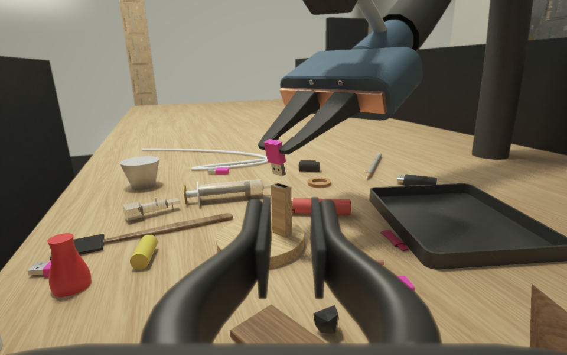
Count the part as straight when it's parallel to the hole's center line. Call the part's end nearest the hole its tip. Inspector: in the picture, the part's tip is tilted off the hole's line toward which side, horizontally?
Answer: Right
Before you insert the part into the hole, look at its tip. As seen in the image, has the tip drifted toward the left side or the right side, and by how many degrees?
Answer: The right side, 9 degrees
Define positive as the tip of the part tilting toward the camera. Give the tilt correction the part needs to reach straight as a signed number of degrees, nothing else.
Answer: 11
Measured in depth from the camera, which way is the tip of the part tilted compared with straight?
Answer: Away from the camera
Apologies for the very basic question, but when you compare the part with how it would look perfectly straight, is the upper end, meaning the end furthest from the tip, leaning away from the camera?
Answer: No
